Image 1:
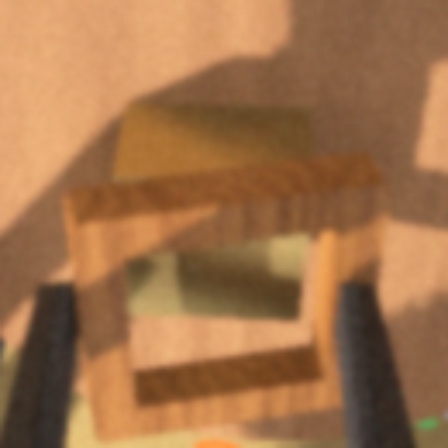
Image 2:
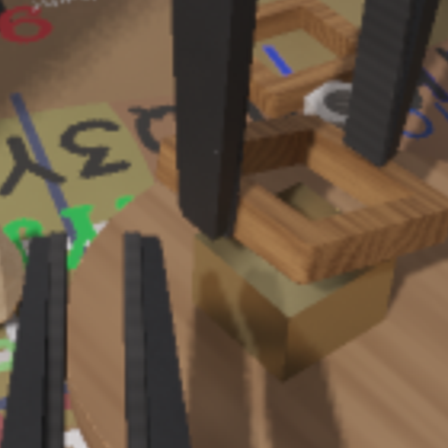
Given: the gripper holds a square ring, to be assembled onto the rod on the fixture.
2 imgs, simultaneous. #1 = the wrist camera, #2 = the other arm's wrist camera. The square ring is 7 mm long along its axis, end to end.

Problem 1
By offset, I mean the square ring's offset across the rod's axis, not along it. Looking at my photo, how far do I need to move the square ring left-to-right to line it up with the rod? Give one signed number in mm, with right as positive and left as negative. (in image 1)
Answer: -1 mm
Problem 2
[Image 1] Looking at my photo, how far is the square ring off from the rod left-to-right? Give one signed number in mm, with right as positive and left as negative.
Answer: +1 mm
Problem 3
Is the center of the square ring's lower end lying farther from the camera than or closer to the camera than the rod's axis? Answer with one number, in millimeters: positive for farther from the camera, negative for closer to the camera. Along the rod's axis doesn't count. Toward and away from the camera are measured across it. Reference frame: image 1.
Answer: -1
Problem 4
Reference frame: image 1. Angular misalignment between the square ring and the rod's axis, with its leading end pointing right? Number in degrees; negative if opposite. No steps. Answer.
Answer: -15
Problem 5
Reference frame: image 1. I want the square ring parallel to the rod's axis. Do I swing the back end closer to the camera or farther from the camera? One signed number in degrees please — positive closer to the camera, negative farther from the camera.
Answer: -4
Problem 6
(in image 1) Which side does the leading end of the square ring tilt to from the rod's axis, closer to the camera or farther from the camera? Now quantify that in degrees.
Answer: 4 degrees farther
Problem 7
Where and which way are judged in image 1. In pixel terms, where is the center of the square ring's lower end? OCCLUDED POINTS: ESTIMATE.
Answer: [220, 286]
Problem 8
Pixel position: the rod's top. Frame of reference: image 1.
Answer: [212, 253]
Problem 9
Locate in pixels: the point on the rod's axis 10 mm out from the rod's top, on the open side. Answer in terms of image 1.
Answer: [207, 308]
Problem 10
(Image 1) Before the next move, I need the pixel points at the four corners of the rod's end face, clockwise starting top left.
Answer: [112, 176], [312, 184], [300, 322], [124, 314]
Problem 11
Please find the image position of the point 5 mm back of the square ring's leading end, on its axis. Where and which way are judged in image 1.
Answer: [229, 313]
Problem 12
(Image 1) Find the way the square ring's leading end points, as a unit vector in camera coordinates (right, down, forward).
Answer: [-0.20, -0.69, 0.70]
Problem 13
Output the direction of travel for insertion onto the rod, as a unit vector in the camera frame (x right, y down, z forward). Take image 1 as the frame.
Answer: [0.06, -0.74, 0.67]
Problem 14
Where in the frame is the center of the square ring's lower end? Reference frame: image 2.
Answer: [301, 208]
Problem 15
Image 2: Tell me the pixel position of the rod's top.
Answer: [295, 245]
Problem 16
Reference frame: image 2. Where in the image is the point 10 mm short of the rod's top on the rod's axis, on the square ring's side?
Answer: [299, 199]
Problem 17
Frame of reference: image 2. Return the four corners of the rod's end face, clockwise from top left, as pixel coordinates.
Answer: [193, 235], [300, 181], [397, 255], [289, 317]
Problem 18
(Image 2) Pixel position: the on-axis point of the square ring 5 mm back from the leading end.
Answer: [308, 182]
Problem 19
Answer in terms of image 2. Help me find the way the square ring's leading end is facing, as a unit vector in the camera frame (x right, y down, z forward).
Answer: [-0.14, 0.83, 0.54]
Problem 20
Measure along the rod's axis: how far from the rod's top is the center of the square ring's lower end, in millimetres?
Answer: 7 mm
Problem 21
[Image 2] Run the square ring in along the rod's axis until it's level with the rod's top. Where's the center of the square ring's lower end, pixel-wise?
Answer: [298, 239]
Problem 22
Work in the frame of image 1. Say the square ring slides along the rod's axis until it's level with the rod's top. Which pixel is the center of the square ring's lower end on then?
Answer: [223, 250]
